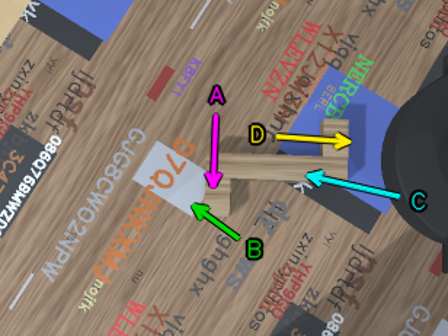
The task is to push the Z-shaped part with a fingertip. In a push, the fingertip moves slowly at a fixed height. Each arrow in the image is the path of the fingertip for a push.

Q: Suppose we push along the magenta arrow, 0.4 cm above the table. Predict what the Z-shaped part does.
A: It slides, and turns counterclockwise by about 25° (seen from above).
